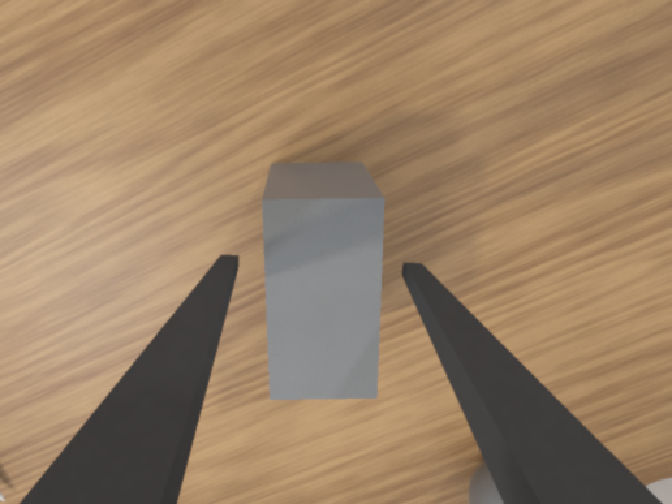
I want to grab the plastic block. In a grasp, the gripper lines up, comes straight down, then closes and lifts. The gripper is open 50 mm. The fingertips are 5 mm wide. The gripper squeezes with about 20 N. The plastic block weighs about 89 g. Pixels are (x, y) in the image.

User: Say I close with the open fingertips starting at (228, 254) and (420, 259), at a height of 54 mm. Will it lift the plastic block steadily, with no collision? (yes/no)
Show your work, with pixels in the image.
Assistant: Way in: clear.
Between the pads: nothing. They close 7 mm short of it.
Answer: no
